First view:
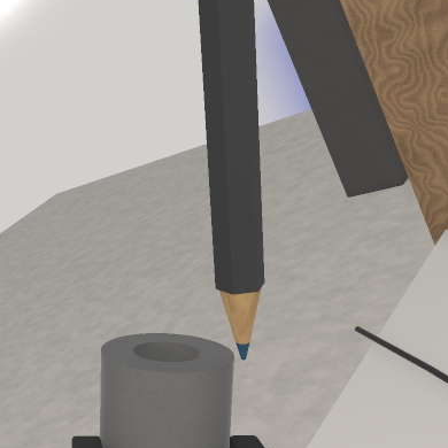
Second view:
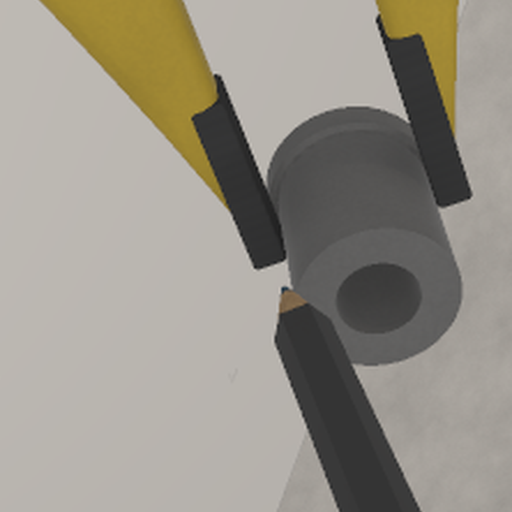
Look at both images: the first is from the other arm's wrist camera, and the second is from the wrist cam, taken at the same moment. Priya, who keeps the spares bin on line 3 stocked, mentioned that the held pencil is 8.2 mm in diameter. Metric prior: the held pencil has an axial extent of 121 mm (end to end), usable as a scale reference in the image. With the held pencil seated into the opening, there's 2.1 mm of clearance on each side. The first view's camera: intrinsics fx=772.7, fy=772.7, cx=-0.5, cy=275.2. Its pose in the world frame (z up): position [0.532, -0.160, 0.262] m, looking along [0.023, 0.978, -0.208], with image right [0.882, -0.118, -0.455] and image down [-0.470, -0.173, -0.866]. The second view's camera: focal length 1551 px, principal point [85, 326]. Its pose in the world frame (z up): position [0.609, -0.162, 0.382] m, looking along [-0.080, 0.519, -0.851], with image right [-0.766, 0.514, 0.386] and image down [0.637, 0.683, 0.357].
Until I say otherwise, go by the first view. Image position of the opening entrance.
[166, 351]
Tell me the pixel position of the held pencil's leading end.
[243, 358]
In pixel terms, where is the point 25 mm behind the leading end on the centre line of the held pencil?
[236, 221]
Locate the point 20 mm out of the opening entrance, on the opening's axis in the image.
[170, 244]
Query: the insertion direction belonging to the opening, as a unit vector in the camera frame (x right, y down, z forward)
[0.01, 0.98, 0.21]
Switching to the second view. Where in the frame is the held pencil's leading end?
[284, 288]
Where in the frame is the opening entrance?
[378, 299]
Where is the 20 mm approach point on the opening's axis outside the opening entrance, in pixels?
[399, 383]
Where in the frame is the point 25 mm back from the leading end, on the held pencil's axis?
[318, 368]
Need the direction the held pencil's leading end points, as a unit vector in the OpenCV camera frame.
[-0.06, -0.43, 0.90]
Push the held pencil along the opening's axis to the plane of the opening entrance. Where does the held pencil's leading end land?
[283, 284]
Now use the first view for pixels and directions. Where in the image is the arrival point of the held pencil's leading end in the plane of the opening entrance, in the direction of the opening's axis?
[243, 364]
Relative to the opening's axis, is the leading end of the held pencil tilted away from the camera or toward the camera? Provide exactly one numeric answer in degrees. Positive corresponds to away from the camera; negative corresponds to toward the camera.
9
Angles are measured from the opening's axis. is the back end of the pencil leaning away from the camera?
no
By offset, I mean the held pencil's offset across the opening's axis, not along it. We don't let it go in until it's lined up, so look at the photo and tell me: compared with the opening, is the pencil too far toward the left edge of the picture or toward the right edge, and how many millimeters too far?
Toward the right edge, 13.3 mm
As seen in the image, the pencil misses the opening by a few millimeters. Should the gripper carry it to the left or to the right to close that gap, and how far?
To the left, 13.3 mm
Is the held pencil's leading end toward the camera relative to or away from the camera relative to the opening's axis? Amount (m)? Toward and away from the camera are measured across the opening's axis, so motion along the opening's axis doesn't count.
Toward, 0.0046 m
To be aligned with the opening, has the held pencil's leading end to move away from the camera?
Yes
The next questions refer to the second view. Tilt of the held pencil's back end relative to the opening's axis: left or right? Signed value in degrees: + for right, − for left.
6
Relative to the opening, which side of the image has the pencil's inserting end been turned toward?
Left
